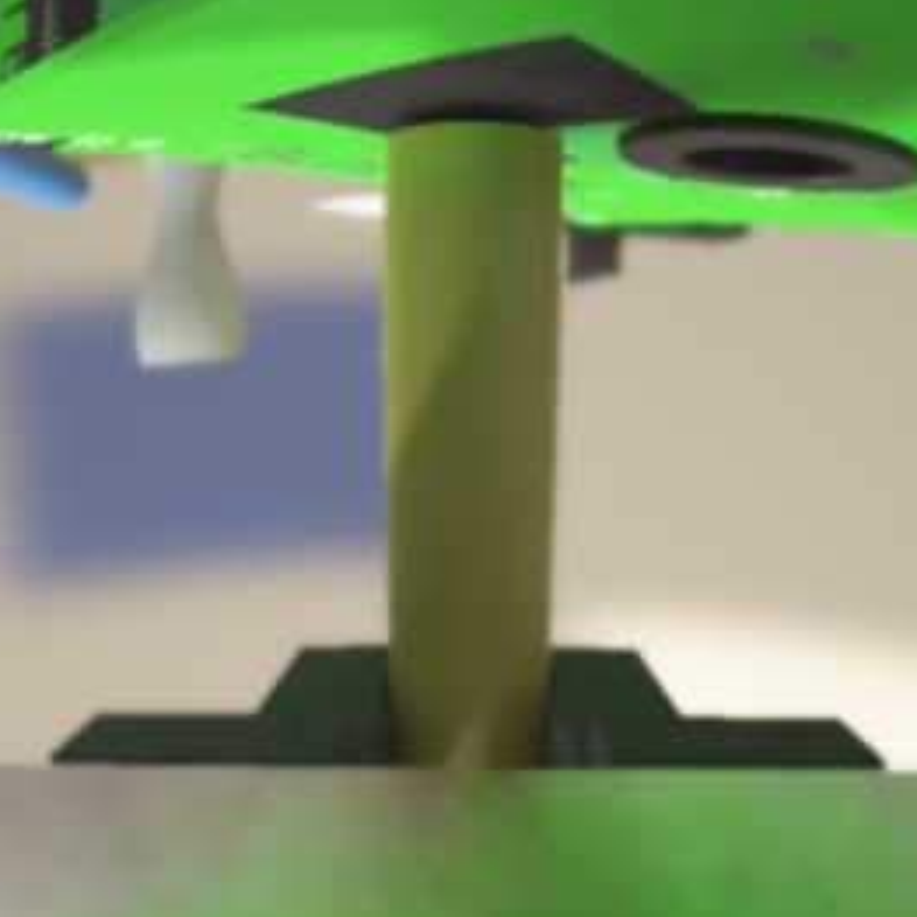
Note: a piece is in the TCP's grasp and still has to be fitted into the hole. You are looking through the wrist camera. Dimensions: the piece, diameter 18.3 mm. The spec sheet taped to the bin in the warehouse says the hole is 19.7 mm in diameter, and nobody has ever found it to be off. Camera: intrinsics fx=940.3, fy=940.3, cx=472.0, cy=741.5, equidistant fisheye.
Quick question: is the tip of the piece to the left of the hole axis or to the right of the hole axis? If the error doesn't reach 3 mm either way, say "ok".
left

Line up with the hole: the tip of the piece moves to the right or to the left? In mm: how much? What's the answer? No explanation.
right, 31 mm

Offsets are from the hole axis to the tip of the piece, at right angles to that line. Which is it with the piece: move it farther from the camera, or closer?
Move it farther from the camera, 9 mm.

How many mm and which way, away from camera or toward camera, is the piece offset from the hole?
9 mm toward the camera.

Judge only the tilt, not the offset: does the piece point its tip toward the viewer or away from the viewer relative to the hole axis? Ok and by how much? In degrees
0°

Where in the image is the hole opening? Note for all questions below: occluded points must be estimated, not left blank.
(770, 166)

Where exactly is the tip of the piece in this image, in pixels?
(474, 141)

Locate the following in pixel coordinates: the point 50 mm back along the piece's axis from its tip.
(470, 600)

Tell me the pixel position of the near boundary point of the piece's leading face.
(459, 122)

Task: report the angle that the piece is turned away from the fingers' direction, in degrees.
95°

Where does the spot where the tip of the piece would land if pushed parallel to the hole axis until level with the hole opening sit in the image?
(474, 139)
